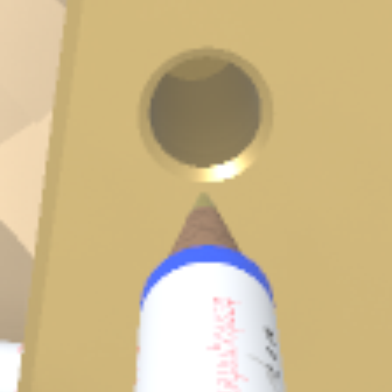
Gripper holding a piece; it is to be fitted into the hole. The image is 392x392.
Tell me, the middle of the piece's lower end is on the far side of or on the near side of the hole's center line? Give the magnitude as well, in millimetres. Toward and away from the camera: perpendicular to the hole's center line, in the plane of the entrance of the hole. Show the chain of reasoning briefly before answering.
Leading end at (203, 198), hole at (205, 116)
Gap along the axis ≈ 9.4 mm
Pushed straight in, it lands at (200, 173)
Its miss has a component of 55.4 px to the far side
Scale that way ≈ 7.92 px/mm
Offset = 55.4 / 7.92 = 7.0 mm
So: far side, 7.0 mm
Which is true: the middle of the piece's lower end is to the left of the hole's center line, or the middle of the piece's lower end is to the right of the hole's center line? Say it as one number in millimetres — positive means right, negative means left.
-1.6
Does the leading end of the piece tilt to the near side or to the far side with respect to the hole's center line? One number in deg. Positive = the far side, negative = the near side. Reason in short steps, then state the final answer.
If it were straight, the piece would be seen about 19° from end-on
It's seen about 21° from end-on
Its back end leans 21 - 19 = 2° to the far side, so its leading end points to the near side
So: -2
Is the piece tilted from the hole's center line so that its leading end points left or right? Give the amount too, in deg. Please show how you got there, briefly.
Leading end at (203, 198)
30 mm back along its center line: (206, 306)
If it were straight, that would be at (215, 297)
The difference has a component of 10.1 px left
At about 10.03 px/mm, that's 10.1 / 10.03 = 1.0 mm
Its back end leans asin(1.0 / 30) = 2° that way, so its leading end points right
So: right, 2°
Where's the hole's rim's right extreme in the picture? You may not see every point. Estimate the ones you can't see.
(261, 107)
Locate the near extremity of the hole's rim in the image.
(198, 60)
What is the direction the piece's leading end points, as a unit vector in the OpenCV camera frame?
[0.03, -0.51, 0.86]
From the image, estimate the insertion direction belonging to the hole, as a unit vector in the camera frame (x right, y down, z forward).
[0.00, -0.48, 0.88]
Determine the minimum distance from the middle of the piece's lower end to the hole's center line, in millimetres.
7.2 mm
